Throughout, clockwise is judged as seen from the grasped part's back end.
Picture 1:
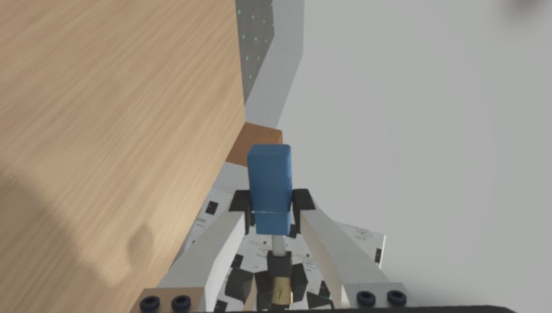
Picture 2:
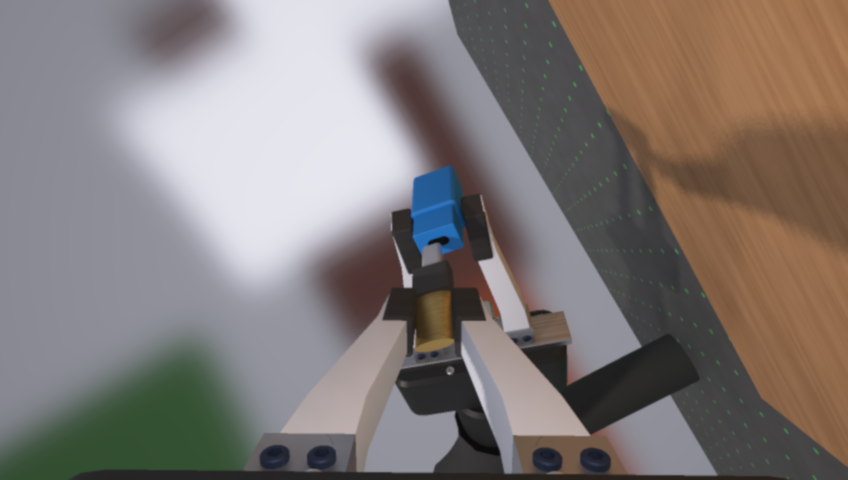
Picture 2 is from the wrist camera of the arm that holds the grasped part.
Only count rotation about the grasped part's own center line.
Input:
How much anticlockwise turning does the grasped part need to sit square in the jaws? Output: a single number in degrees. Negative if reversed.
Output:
-21.0
